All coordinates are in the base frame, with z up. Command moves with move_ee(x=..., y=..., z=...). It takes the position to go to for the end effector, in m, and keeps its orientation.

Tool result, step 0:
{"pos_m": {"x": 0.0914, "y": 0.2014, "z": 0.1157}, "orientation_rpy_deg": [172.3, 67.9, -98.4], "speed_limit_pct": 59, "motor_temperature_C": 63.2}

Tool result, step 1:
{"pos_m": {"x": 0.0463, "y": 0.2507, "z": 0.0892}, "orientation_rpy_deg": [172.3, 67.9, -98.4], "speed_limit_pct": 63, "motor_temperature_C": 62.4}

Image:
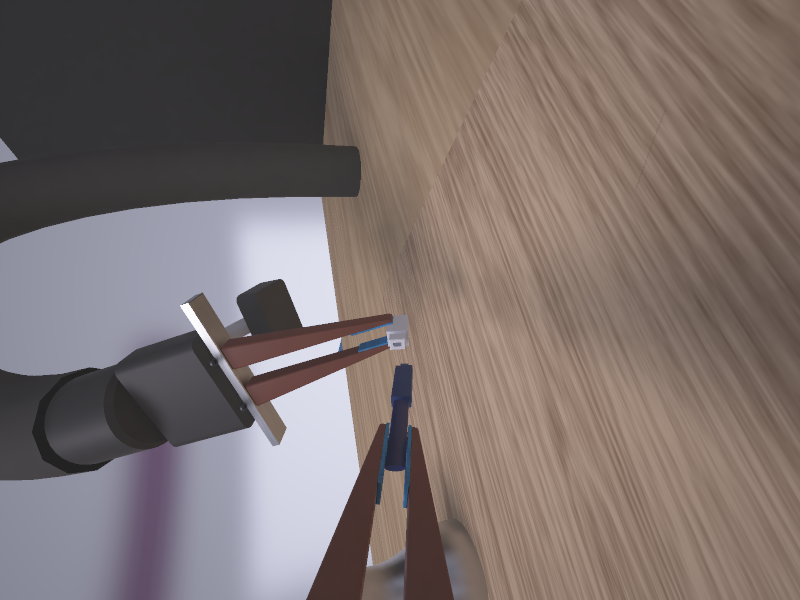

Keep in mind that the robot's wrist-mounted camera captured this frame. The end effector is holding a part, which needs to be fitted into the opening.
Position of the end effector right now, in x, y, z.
{"x": 0.0463, "y": 0.2507, "z": 0.0892}
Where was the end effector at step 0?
{"x": 0.0914, "y": 0.2014, "z": 0.1157}
